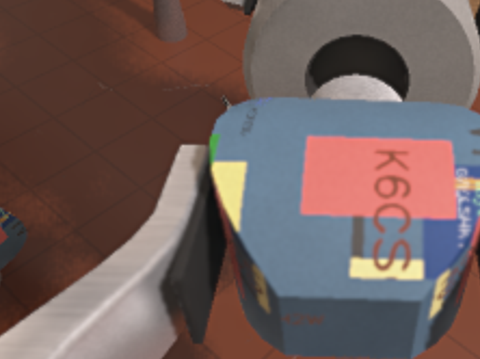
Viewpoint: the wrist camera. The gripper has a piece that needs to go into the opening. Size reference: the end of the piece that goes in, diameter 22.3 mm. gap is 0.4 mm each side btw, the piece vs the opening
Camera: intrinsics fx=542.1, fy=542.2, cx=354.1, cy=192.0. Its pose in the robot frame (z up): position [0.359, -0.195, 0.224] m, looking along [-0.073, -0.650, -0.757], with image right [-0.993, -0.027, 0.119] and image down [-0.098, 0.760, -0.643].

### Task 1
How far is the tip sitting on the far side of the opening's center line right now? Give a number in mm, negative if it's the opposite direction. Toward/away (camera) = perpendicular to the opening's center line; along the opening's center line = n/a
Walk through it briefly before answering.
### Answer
Tip at (355, 115), opening at (357, 82)
Gap along the axis ≈ 10.1 mm
Pushed straight in, it lands at (356, 90)
Its miss has a component of 7.5 px to the far side
Scale that way ≈ 3.59 px/mm
Offset = 7.5 / 3.59 = 2.1 mm
So: 2.1

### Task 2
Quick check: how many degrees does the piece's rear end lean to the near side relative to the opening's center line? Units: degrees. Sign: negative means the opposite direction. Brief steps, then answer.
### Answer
If it were straight, the piece would be seen about 37° from end-on
It's seen about 36° from end-on
Its rear end leans 37 - 36 = 1° to the near side, so its tip points to the far side
So: 1

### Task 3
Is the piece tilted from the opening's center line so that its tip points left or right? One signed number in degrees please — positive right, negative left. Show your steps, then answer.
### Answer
Tip at (355, 115)
50 mm back along its center line: (349, 303)
If it were straight, that would be at (351, 304)
The difference has a component of 1.4 px left
At about 6.29 px/mm, that's 1.4 / 6.29 = 0.2 mm
Its rear end leans asin(0.2 / 50) = 0° that way
So: 0

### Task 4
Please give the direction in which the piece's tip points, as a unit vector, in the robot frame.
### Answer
[-0.01, -1.00, -0.09]

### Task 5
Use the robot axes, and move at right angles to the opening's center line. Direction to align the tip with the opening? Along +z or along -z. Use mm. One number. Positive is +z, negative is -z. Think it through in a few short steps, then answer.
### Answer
Move right ≈ 0.1 mm, along [-0.99, -0.01, 0.10]
Move to the far side ≈ -2.1 mm, along [-0.10, 0.09, -0.99]
z: 0.1 × 0.1 + -2.1 × -0.99 = 2.1 mm
So: 2.1

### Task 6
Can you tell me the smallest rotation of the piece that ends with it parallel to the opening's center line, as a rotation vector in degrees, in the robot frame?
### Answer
[0, 0, 0]

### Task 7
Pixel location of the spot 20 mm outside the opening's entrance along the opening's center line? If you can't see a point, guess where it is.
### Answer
(355, 136)

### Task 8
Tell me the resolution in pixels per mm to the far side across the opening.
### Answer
3.6

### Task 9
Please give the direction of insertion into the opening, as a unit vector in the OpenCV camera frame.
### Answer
[0.02, -0.70, 0.71]

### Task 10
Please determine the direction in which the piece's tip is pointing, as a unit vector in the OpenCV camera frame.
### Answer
[0.02, -0.70, 0.72]
